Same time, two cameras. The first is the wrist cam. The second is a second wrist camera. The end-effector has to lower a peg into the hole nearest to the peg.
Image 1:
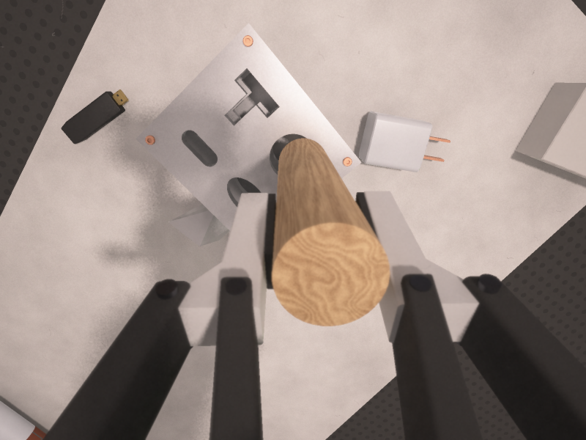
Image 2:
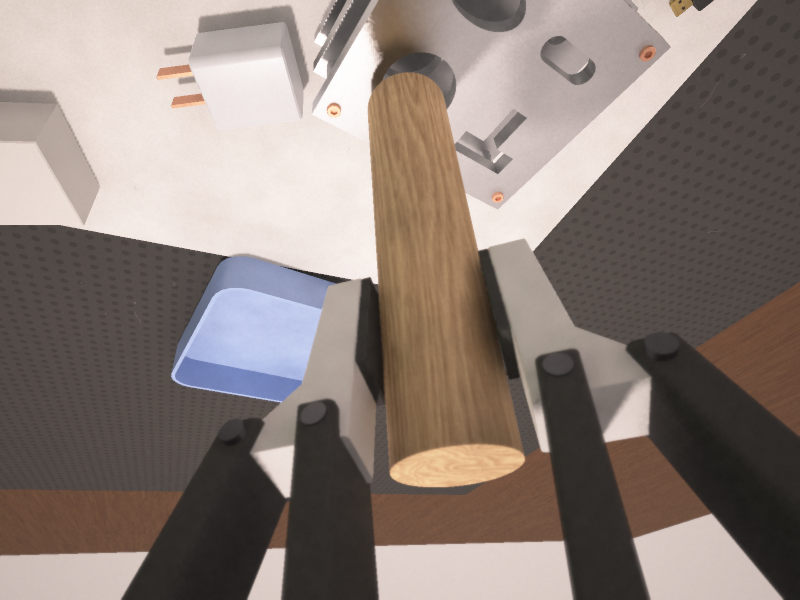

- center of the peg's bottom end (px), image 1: (303, 163)
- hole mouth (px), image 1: (293, 157)
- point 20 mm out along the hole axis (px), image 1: (293, 166)
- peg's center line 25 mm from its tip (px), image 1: (306, 174)
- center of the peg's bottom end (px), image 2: (406, 109)
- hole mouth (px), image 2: (418, 90)
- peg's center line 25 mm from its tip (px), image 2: (413, 159)
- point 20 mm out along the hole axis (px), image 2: (425, 125)
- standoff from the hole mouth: 9.9 mm
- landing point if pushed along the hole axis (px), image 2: (403, 92)
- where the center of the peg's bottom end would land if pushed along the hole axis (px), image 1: (302, 159)
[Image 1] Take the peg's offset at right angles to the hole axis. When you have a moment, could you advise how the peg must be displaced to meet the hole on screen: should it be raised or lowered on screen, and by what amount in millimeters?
Raised, 0.6 mm
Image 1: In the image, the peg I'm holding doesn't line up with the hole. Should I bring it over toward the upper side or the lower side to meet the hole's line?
upper
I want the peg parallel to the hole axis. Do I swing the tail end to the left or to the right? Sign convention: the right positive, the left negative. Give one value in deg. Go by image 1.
-1
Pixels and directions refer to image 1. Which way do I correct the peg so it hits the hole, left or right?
left
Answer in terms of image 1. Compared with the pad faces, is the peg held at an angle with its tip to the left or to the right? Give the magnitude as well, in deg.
1° left
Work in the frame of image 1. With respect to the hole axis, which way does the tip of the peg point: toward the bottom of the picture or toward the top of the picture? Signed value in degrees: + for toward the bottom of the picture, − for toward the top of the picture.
+1
